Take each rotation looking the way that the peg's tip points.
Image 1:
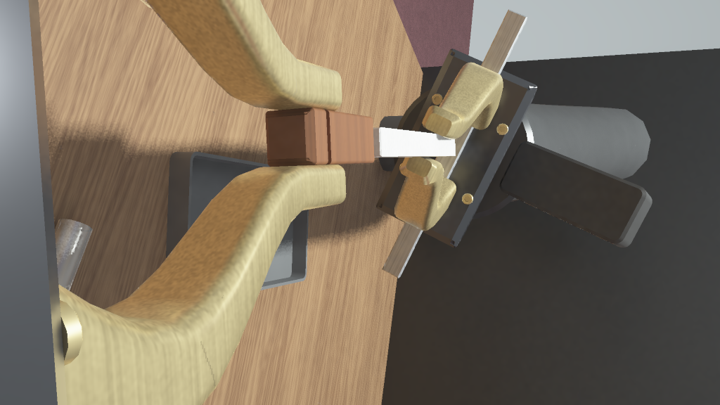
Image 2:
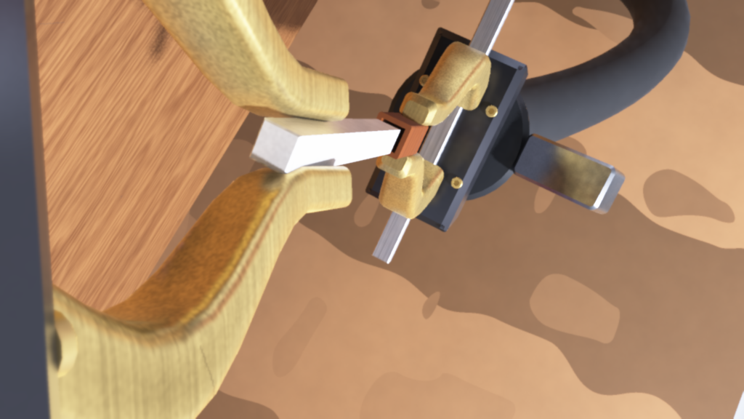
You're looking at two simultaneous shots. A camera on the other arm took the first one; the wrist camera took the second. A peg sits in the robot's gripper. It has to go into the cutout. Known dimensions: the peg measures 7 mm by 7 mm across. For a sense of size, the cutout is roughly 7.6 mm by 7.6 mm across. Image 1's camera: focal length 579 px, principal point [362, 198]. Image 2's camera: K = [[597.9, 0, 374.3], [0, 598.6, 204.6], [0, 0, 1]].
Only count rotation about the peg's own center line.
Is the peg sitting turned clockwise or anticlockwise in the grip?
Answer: Clockwise
